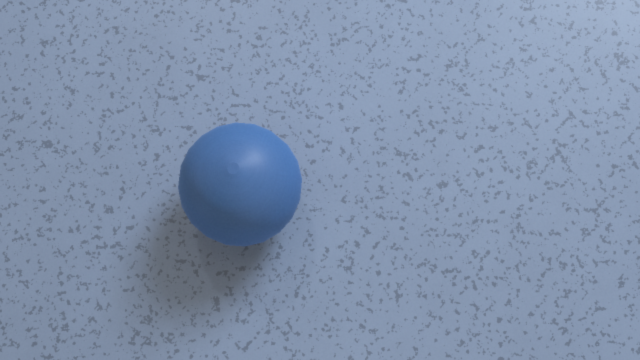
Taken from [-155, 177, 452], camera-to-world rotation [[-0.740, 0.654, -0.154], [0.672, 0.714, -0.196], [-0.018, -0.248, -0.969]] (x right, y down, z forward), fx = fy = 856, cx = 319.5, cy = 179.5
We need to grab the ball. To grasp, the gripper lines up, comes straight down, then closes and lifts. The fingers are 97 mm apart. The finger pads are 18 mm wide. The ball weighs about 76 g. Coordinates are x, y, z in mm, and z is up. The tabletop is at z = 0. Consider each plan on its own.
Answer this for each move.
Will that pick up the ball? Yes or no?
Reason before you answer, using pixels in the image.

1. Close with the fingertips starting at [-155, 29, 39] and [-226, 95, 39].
Open fingertips: [137, 174] and [330, 176]
Their height above the table: 39 mm
Way in: clear.
The fingers overlap it by 24 mm from their tips.
Width at the pads: 59 mm
Once gripped, the pads press on it about 10° from head-on.
Weight: about 76 g
Center of mass: [240, 184], 3 mm horizontally from the middle of where it's gripped
The pads can hold that.
Answer: Yes

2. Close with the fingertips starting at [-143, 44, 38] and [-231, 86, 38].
Open fingertips: [138, 212] and [325, 155]
Their height above the table: 38 mm
Way in: clear.
The fingers overlap it by 25 mm from their tips.
Width at the pads: 59 mm
Once gripped, the pads press on it about 10° from head-on.
Weight: about 76 g
Center of mass: [240, 184], 1 mm horizontally from the middle of where it's gripped
The pads can hold that.
Answer: Yes

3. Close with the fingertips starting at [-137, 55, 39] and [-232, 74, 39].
Open fingertips: [142, 234] and [312, 137]
Their height above the table: 39 mm
Way in: clear.
The fingers overlap it by 24 mm from their tips.
Width at the pads: 59 mm
Once gripped, the pads press on it about 10° from head-on.
Weight: about 76 g
Center of mass: [240, 184], 1 mm horizontally from the middle of where it's gripped
The pads can hold that.
Answer: Yes

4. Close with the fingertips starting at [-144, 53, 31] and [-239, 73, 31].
Open fingertips: [153, 227] and [319, 132]
Their height above the table: 31 mm
Way in: clear.
The fingers overlap it by 32 mm from their tips.
Width at the pads: 61 mm
Once gripped, the pads press on it head-on.
Weight: about 76 g
Center of mass: [240, 184], 3 mm horizontally from the middle of where it's gripped
The pads can hold that.
Answer: Yes

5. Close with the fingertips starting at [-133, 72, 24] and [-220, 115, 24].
Open fingertips: [164, 270] and [348, 217]
Their height above the table: 24 mm
Way in: clear.
The fingers overlap it by 30 mm from their tips.
They only catch its edge, so the first finger pushes it aside.
Answer: No

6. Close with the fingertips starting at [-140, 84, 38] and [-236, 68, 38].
Open fingertips: [184, 274] and [308, 124]
Their height above the table: 38 mm
Way in: clear.
The fingers overlap it by 25 mm from their tips.
Width at the pads: 59 mm
Once gripped, the pads press on it about 15° from head-on.
Weight: about 76 g
Center of mass: [240, 184], 9 mm horizontally from the middle of where it's gripped
The pads can hold that.
Answer: Yes
